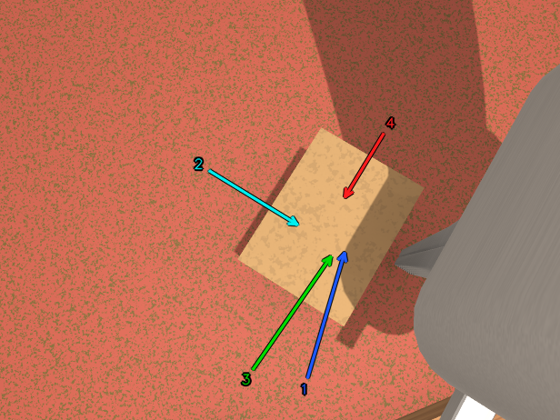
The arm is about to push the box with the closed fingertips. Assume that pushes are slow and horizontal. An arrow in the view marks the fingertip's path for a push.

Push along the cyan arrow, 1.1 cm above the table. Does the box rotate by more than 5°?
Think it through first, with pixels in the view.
The push goes from [209, 170] to [296, 224].
In the view, it goes mostly right.
The center of mass is at [323, 233]. Projected to the push's height, it's at [318, 238].
The push's line passes through the center of mass.
Pushing right, through the center of mass, slides it with almost no turn.
Answer: No.
